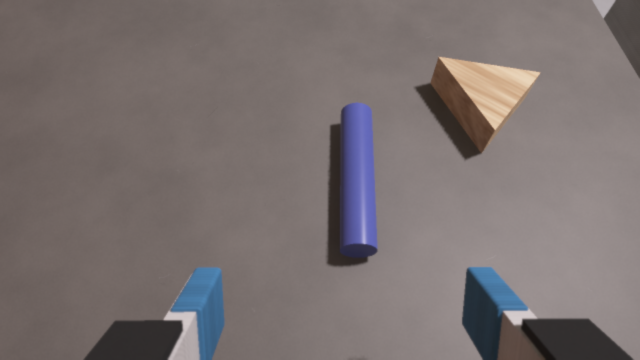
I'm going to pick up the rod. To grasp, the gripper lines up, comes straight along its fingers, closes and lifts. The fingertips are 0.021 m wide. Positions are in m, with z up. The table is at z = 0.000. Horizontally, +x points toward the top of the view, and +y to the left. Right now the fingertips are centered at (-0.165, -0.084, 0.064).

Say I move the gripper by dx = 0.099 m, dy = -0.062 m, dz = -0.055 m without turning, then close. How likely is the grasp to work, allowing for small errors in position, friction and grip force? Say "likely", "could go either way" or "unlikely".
unlikely
